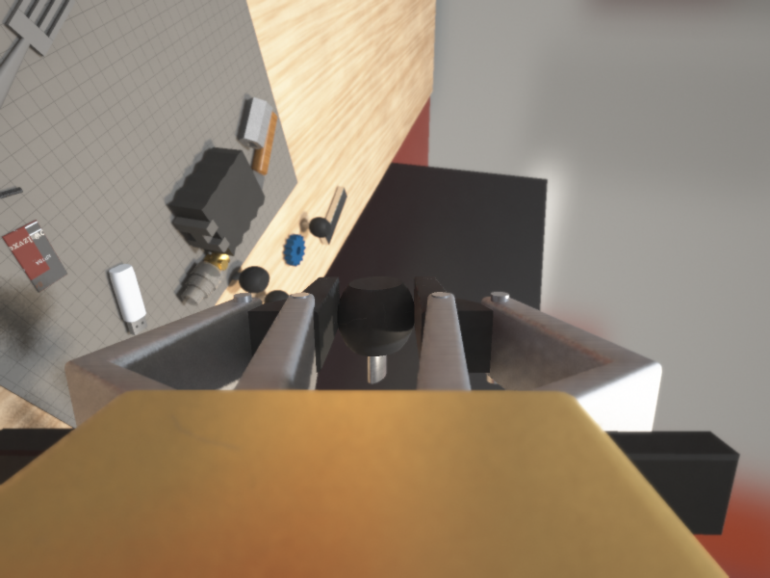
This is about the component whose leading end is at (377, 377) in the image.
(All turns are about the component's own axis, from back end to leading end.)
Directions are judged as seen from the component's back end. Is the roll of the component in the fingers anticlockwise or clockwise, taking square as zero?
Clockwise
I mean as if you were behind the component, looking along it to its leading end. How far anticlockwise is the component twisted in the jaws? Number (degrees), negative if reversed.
-24
